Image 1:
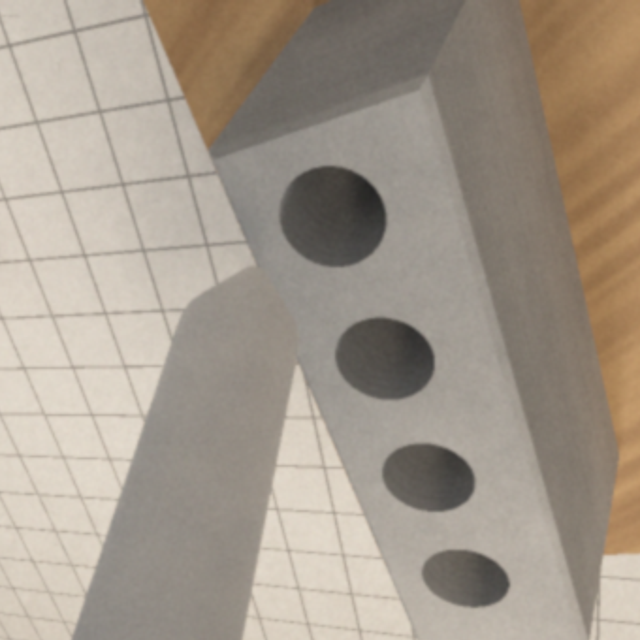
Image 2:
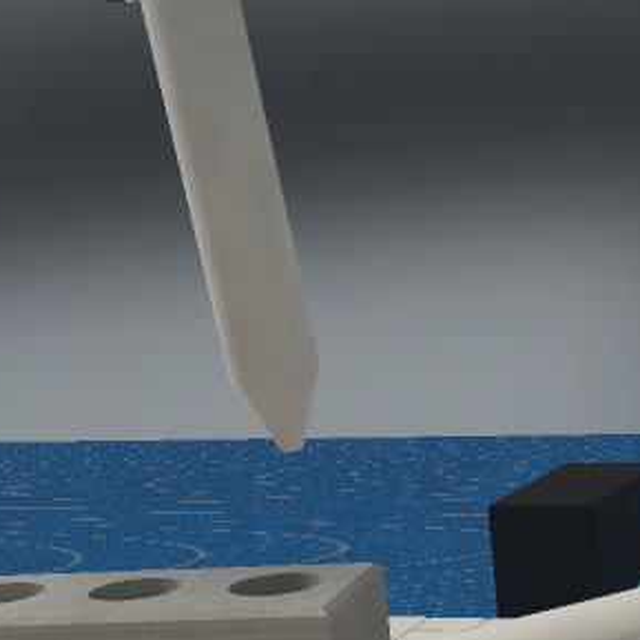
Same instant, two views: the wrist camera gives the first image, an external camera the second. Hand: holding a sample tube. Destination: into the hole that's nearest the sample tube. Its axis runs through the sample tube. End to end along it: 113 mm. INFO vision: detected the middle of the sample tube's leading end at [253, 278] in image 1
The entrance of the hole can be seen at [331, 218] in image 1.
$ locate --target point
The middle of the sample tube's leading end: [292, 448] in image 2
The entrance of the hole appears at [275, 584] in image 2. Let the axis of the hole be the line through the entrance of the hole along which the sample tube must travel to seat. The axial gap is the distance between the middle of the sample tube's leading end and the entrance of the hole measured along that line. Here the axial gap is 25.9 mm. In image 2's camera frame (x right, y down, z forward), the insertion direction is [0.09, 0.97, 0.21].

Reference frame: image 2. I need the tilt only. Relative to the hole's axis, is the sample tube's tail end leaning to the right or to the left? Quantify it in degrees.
left, 6.3°
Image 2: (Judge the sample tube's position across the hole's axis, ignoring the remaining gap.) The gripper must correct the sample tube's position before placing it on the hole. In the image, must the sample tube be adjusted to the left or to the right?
To the left
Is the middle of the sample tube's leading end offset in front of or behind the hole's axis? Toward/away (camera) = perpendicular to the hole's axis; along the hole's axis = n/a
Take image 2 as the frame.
behind
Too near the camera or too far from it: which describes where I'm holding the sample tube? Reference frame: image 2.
Too far from it.
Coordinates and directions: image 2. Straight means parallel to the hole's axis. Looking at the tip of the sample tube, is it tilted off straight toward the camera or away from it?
Away
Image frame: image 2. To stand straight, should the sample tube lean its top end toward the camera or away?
away
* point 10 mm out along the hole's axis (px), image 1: [314, 250]
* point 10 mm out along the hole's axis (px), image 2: [269, 534]
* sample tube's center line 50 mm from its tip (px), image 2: [234, 196]
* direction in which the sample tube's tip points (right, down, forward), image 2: [0.18, 0.92, 0.36]
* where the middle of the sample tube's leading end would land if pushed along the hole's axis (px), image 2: [306, 579]
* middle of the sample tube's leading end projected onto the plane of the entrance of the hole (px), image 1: [303, 193]
